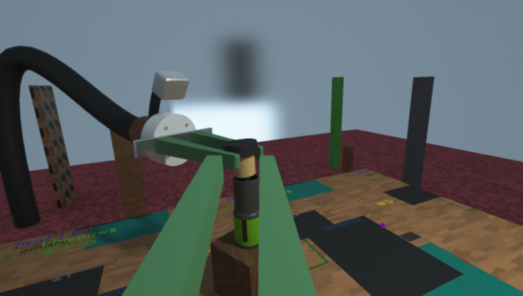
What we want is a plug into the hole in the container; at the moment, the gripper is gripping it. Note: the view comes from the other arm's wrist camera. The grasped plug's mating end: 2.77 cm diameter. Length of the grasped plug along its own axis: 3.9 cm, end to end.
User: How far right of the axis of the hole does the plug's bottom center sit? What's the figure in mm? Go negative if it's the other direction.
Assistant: -1.1

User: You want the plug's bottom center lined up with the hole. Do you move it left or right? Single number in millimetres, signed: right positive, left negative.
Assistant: 1.1

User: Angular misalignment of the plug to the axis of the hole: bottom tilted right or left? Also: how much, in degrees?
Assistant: 4.9° right

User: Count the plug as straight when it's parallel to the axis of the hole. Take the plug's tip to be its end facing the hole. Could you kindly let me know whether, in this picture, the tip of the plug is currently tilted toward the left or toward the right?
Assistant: The tip is tilted toward the right.

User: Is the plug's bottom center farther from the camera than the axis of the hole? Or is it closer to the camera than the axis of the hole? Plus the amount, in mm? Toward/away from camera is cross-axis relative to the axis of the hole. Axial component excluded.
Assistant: Can't tell exactly from this view: somewhere between 5.0 mm closer and 10.0 mm farther. I'd look again from closer, or from another side.
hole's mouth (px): x=245, y=177
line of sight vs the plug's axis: 71.9°
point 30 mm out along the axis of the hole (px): x=244, y=152
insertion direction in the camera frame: [0.03, 0.97, 0.24]
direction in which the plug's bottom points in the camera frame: [0.12, 0.97, 0.22]
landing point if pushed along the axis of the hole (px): x=244, y=176
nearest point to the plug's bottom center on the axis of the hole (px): x=245, y=174
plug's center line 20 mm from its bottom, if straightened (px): x=243, y=157
